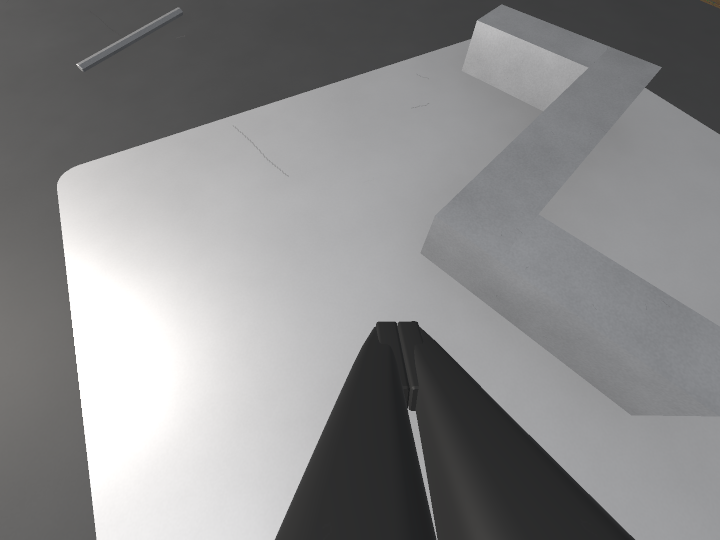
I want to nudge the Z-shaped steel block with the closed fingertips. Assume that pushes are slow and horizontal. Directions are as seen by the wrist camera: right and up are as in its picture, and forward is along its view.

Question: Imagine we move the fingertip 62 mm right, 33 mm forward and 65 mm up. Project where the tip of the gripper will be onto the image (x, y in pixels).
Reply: [522, 174]

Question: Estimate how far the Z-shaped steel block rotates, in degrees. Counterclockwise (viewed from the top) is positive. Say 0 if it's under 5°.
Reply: 0

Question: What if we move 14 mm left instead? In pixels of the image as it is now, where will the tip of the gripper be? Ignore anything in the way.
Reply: [355, 331]

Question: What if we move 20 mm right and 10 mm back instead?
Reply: [463, 338]

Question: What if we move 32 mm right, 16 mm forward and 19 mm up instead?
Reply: [470, 274]
